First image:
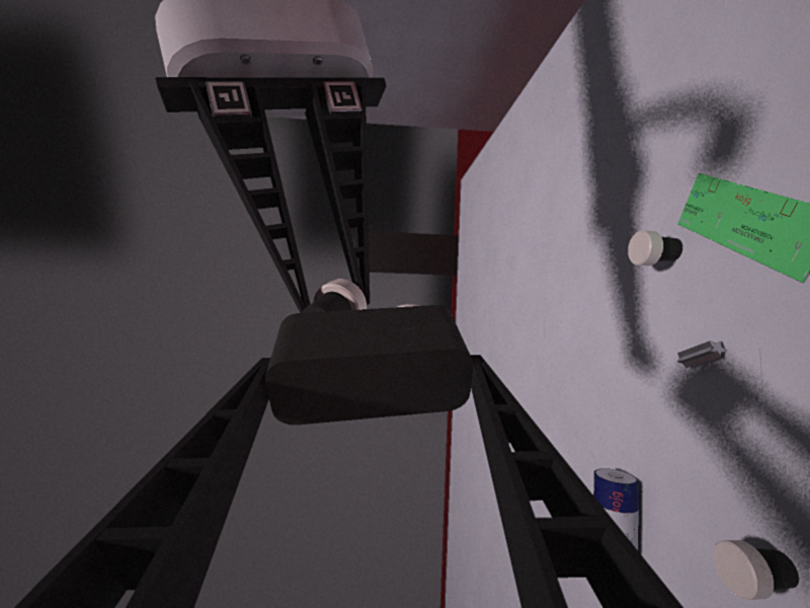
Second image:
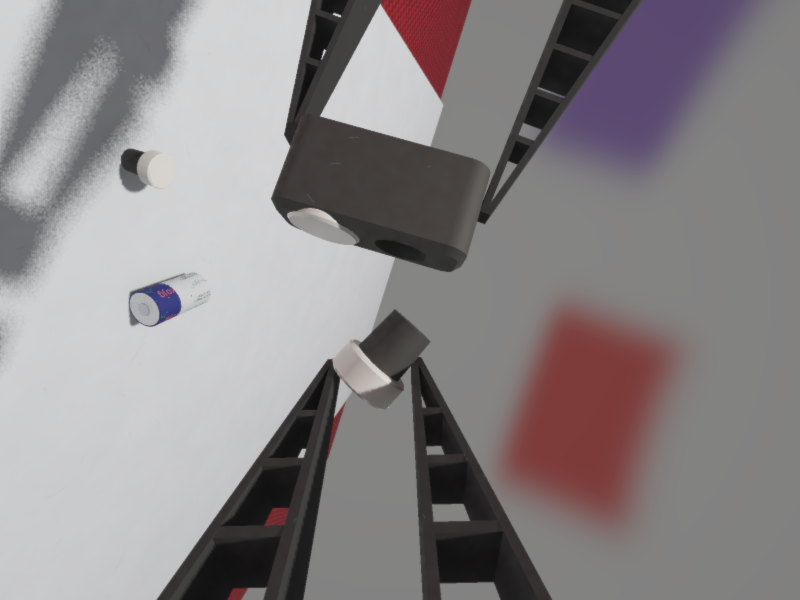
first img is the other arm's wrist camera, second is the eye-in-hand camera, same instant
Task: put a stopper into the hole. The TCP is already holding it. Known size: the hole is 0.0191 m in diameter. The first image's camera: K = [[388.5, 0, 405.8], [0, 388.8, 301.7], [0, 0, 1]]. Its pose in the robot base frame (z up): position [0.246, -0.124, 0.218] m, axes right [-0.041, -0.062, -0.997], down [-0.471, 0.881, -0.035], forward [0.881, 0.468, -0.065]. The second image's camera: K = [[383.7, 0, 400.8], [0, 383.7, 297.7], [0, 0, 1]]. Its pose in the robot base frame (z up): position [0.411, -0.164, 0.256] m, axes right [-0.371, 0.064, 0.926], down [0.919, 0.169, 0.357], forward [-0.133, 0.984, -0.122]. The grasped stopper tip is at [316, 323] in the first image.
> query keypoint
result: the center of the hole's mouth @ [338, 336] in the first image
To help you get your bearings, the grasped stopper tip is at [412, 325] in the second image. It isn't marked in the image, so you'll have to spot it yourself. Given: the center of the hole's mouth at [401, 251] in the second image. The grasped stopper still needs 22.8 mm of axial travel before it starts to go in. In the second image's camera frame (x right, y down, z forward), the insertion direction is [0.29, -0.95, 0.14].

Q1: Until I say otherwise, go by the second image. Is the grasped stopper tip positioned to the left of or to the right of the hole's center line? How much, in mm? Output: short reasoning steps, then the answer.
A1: Tip at [412, 325], hole at [401, 251]
Gap along the axis ≈ 22.8 mm
Pushed straight in, it lands at [430, 264]
Its miss has a component of 32.4 px right
Scale that way ≈ 2.84 px/mm
Offset = 32.4 / 2.84 = 11.4 mm
Answer: 11.4 mm right

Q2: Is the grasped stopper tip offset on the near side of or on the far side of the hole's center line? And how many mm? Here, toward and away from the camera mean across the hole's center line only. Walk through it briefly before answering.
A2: The second image: tip at [412, 325], hole at [401, 251]
The first image: tip at [316, 323], hole at [338, 336]
Let g be the gap along the axis, d the offset away from the second image's camera, and s the offset to the right in the second image
s ≈ 11.4 mm
In the second image it looks 23.5 mm out along the axis: 0.97 g + 0.26 d - 0.01 s = 23.5
In the first image it looks 5.8 mm out along the axis: 0.55 g - 0.83 d - 0.13 s = 5.8
Solving: g = 22.7 mm, d = 6.2 mm
Answer: 6.2 mm to the far side

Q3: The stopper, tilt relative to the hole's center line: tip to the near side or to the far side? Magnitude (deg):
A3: 8 degrees to the near side

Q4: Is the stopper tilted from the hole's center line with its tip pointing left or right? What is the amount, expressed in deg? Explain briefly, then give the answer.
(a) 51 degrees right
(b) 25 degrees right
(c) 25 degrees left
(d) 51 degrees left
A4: Tip at [412, 325]
20 mm back along its center line: [374, 367]
If it were straight, that would be at [396, 380]
The difference has a component of 24.7 px left
At about 2.88 px/mm, that's 24.7 / 2.88 = 8.6 mm
Its back end leans asin(8.6 / 20) = 25° that way, so its tip points right
Answer: b

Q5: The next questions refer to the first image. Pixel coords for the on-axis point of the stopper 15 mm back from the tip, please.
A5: [332, 311]

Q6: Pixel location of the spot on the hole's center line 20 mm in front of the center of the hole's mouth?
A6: [339, 312]

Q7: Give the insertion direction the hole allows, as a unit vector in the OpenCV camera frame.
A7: [0.13, 0.47, -0.87]

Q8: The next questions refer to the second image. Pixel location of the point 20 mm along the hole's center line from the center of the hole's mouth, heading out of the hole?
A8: [383, 306]

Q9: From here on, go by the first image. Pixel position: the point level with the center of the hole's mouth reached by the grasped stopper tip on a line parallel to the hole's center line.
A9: [312, 352]

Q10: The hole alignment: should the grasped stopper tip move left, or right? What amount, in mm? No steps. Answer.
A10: 9.8 mm right

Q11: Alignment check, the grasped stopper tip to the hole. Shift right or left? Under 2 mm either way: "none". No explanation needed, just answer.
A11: Right
